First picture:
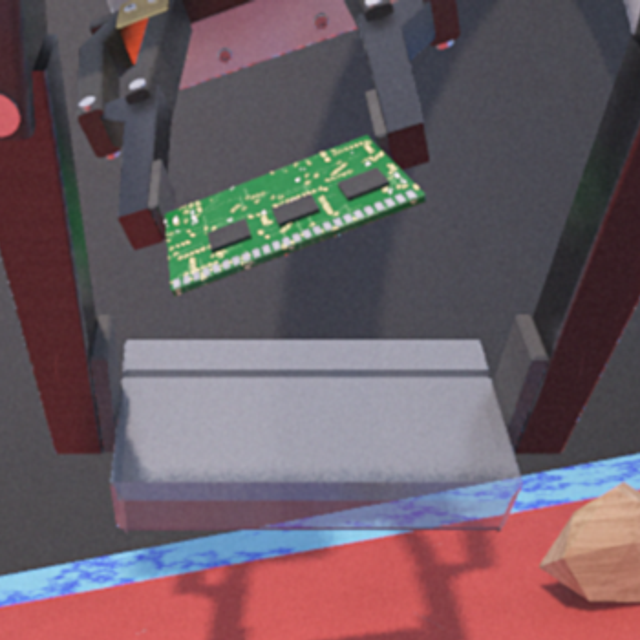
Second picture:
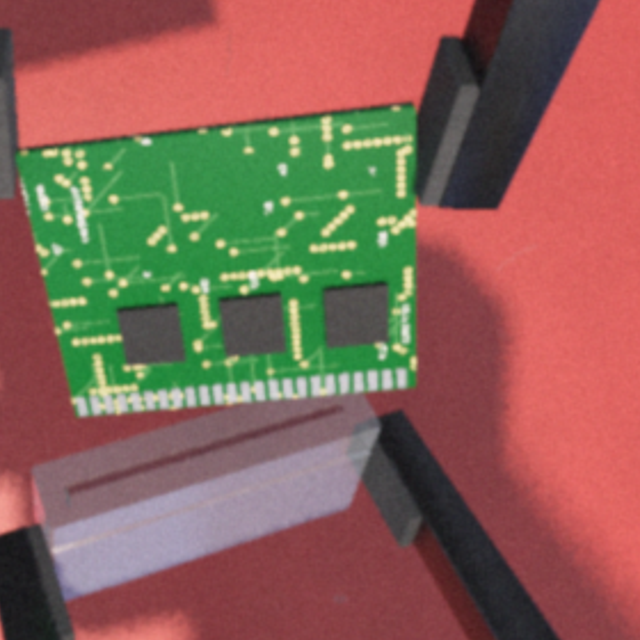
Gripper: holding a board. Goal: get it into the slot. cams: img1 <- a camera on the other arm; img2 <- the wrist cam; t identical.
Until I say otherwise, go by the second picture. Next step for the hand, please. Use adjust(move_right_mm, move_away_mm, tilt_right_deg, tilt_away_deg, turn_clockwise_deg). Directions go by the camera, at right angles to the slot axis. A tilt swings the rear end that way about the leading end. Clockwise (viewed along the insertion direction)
adjust(-3.8, 5.2, 13, -12, -19)
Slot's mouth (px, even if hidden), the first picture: (300,364)
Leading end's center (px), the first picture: (296,246)
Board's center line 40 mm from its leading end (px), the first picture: (268,186)
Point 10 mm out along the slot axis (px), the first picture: (297,325)
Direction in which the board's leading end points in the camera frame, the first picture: [0.08, 0.54, -0.84]
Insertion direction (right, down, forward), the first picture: [0.00, 0.75, -0.66]
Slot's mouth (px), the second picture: (209,446)
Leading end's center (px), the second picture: (242,399)
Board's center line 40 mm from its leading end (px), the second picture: (215,170)
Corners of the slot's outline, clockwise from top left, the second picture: (66,484), (338,401), (344,411), (70,495)
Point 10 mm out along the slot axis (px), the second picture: (214,415)
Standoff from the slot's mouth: 24.5 mm
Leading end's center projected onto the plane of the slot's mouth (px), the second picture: (226,479)
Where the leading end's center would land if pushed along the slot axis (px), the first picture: (305,336)

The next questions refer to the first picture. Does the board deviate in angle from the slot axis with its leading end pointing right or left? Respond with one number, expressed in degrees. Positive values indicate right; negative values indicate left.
7

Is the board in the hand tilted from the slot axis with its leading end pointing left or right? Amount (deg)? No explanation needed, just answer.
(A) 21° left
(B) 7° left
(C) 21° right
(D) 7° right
D

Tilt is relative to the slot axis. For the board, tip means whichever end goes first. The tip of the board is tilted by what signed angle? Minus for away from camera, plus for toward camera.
+16°
